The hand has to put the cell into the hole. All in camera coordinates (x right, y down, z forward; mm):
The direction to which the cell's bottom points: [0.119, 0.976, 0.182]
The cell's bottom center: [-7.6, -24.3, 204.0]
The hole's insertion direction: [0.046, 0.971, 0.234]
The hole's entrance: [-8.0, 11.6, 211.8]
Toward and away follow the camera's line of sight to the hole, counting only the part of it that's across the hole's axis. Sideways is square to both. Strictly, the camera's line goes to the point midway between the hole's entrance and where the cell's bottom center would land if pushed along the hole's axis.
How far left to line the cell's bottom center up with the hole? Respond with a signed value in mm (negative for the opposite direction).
2.1
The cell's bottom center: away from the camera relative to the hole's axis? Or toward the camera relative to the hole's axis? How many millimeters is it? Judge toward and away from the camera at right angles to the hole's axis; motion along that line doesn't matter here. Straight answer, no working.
away, 0.7 mm
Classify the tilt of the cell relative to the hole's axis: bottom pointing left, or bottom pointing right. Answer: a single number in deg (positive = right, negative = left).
4
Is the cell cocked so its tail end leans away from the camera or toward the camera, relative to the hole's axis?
away
